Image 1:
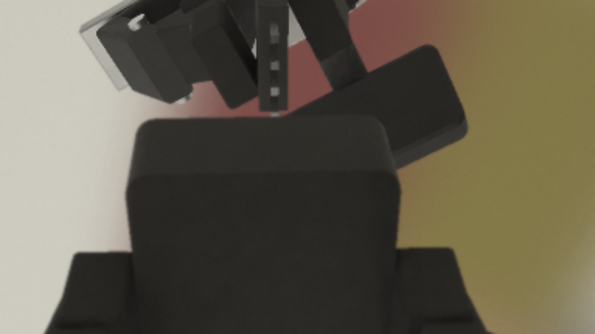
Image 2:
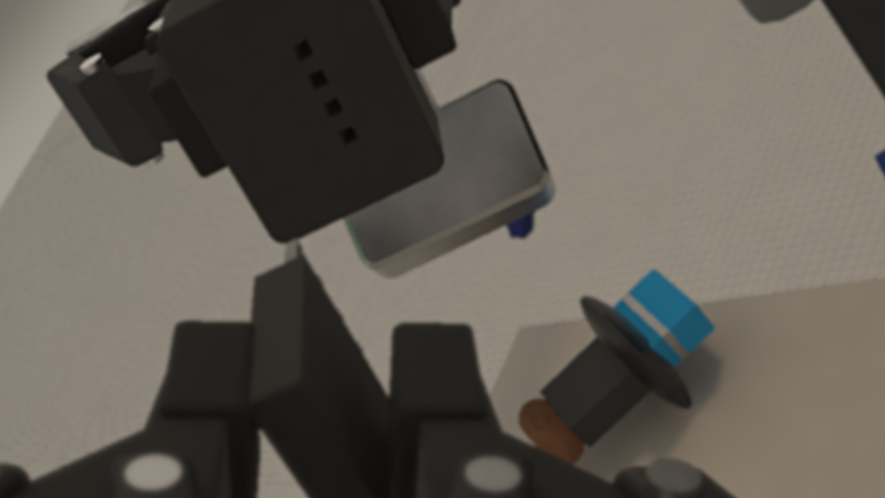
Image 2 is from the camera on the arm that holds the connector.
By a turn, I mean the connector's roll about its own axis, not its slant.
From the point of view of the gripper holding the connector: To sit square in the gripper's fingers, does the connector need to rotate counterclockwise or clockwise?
Clockwise
